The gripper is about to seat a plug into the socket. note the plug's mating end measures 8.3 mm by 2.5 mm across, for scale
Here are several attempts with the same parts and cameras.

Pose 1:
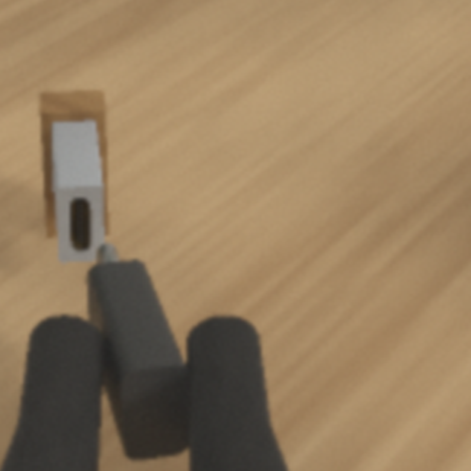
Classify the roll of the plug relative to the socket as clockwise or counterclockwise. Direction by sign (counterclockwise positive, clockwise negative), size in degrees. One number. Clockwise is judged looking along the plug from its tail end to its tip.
0
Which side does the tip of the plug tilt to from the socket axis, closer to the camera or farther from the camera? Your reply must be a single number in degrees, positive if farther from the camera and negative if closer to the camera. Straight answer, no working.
+8
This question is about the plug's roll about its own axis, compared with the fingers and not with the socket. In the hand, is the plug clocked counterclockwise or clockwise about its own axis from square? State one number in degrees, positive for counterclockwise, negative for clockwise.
+1
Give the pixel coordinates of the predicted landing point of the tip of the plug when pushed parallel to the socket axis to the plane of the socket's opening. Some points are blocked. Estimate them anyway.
(101, 221)
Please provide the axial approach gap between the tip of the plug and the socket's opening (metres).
0.0106 m

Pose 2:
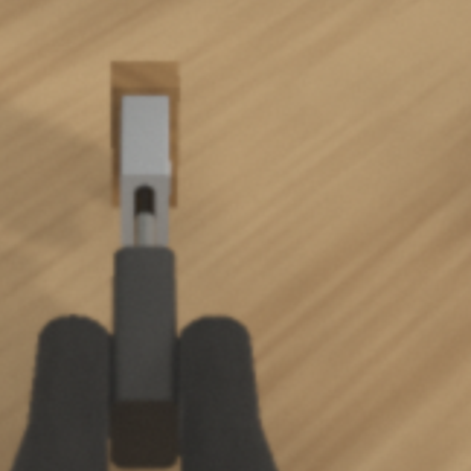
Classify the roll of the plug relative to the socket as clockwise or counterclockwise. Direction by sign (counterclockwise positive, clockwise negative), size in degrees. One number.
0
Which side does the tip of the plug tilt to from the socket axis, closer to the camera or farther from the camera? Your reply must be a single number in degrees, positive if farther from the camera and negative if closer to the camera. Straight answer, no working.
0
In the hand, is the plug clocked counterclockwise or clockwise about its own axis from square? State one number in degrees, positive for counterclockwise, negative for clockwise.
0
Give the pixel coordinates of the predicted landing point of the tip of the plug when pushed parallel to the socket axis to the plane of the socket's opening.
(144, 211)
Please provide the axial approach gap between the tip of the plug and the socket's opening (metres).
0.0047 m

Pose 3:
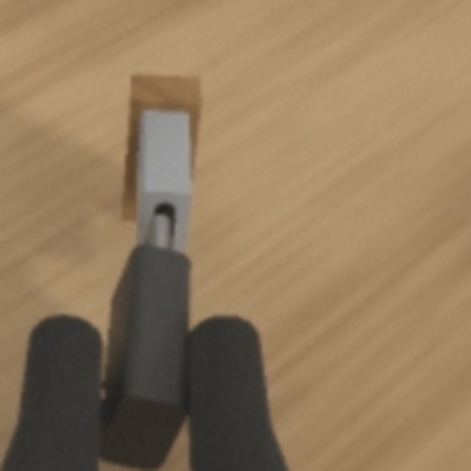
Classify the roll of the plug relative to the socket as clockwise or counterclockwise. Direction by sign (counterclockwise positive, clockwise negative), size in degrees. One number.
-13
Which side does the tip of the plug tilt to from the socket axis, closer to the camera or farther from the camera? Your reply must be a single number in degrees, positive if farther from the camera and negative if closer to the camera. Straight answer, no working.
0
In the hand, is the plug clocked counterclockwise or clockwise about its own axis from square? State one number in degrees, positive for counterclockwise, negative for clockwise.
-17
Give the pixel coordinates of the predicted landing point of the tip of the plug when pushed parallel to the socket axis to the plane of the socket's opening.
(152, 227)
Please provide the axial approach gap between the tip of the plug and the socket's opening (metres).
0.0019 m

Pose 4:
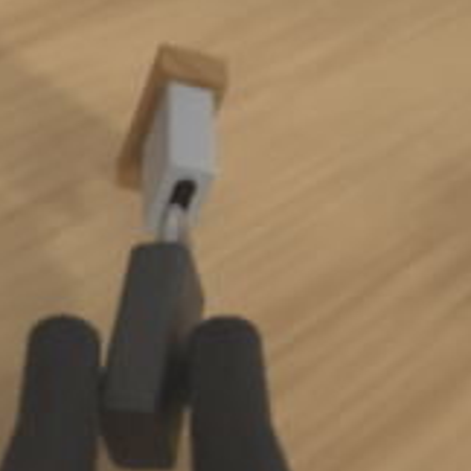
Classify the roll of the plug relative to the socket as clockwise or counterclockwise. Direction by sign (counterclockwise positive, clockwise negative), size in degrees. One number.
+29
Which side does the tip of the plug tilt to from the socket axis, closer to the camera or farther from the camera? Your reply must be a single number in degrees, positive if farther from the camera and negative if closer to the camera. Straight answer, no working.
-5
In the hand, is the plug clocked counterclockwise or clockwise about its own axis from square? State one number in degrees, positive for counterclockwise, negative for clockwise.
+13
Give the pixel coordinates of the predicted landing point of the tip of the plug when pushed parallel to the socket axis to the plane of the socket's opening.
(178, 203)
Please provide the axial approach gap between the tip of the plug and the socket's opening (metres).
0.0041 m

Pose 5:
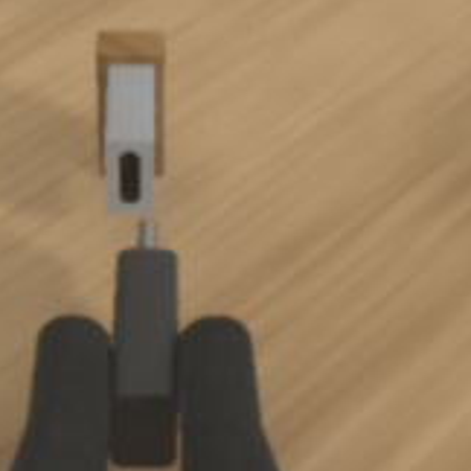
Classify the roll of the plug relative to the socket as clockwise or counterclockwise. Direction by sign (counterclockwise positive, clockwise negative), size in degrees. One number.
0
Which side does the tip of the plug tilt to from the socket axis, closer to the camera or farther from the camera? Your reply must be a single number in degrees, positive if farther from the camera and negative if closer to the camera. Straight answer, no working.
+2
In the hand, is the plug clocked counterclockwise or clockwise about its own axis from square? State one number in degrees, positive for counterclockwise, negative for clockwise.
0
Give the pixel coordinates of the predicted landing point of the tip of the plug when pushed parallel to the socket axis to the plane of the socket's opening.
(148, 194)
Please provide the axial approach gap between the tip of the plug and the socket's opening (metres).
0.0088 m

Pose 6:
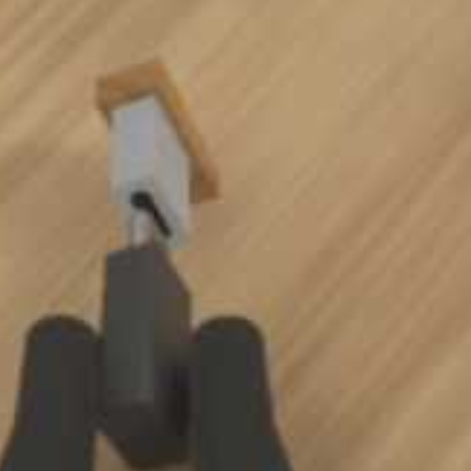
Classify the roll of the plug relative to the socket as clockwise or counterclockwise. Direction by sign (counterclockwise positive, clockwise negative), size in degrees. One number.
+1
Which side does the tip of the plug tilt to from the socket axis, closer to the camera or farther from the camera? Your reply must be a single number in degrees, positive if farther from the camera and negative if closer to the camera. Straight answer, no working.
-3
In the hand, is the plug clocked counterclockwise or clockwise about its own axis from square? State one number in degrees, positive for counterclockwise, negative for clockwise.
+25
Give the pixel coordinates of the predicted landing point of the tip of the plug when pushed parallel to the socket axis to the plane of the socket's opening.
(150, 216)
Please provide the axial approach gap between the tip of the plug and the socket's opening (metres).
0.0030 m

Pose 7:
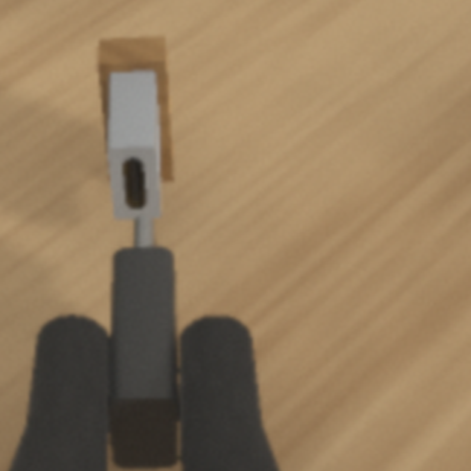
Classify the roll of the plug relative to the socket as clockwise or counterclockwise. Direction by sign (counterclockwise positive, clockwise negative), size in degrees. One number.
-1
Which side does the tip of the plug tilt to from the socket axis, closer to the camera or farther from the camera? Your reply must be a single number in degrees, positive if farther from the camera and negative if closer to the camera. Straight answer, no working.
+1
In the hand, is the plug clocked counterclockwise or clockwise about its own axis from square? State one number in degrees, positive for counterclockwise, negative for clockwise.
+2
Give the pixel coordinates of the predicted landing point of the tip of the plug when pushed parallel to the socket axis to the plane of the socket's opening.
(144, 189)
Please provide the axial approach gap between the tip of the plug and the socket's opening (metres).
0.0092 m

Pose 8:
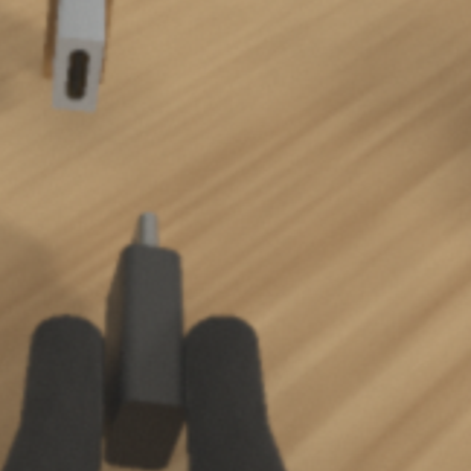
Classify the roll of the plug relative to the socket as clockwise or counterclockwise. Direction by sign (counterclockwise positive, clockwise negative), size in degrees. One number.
-6
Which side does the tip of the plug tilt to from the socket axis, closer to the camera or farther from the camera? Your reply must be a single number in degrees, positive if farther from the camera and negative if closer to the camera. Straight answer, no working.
0
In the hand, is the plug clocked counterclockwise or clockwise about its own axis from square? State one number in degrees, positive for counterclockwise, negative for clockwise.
-13
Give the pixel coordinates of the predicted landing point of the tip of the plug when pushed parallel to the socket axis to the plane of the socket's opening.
(141, 97)
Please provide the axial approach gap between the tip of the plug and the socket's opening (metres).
0.0263 m
